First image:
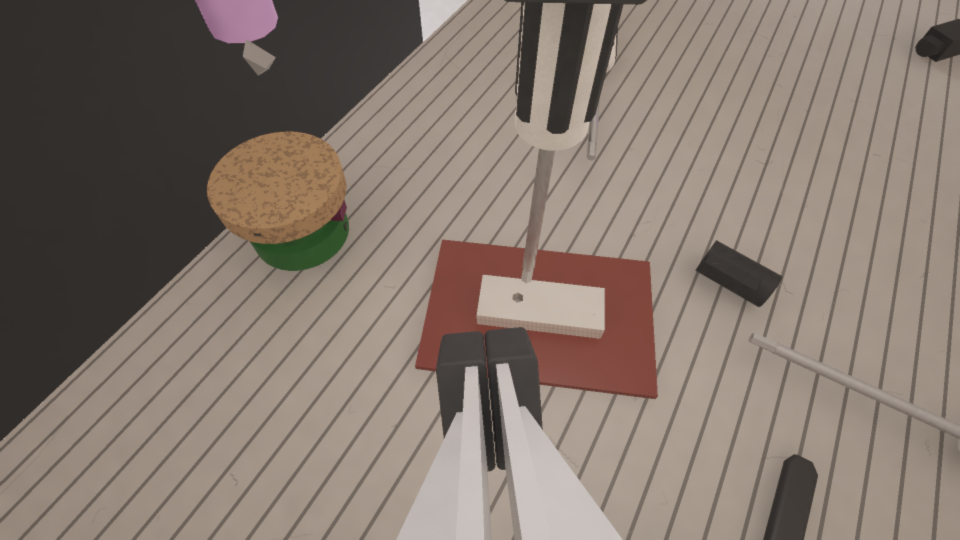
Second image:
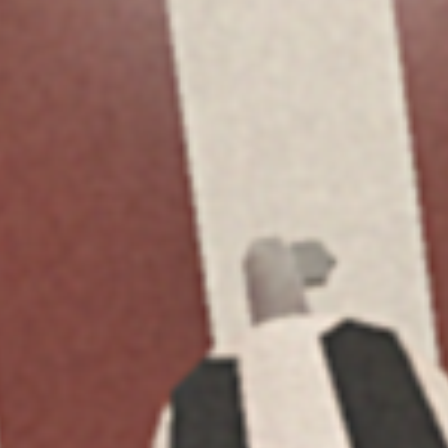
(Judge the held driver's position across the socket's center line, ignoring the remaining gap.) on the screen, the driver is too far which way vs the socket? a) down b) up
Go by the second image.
b
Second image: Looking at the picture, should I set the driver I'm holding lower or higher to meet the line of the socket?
lower
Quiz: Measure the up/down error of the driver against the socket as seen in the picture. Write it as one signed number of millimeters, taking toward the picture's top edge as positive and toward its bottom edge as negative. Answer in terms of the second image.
+2.2 mm
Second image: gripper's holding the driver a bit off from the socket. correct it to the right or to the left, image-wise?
to the right
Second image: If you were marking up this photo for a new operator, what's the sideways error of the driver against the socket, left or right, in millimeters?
Left, 3.8 mm
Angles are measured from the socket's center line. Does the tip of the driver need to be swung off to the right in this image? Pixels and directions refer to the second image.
Yes.
